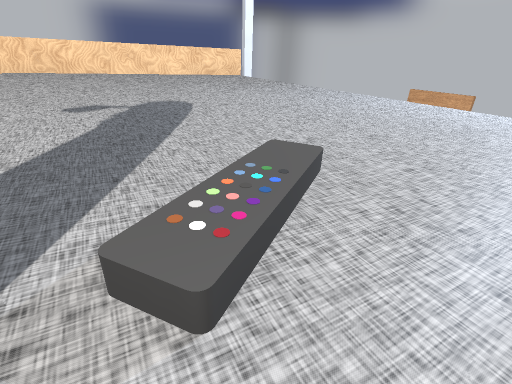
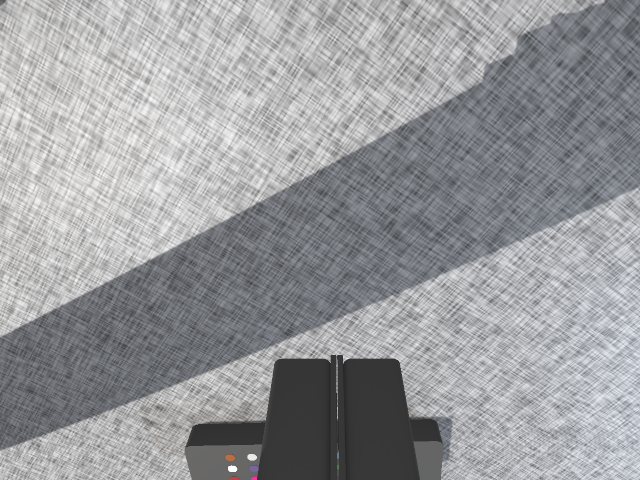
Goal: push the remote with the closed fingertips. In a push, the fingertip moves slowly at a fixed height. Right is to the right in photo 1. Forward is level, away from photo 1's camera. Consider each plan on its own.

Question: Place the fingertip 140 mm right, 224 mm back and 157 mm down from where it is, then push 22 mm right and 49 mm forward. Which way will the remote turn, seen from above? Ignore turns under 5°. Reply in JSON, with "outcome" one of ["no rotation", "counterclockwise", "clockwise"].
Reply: {"outcome": "no rotation"}

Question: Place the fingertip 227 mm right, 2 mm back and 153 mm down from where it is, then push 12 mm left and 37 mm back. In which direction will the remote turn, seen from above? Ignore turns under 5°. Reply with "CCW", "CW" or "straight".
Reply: straight

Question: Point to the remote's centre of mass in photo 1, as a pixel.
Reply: (253, 192)

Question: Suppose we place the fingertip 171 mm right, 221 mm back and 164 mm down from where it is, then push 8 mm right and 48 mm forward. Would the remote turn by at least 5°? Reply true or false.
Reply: false

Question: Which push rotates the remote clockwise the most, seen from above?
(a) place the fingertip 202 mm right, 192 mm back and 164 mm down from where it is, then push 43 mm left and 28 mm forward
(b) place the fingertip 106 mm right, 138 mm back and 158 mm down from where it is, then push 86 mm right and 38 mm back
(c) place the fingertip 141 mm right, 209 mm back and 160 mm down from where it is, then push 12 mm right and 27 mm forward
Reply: (a)

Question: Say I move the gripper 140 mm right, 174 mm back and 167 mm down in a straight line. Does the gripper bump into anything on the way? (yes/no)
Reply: yes

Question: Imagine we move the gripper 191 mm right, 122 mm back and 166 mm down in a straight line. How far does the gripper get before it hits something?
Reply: About 252 mm
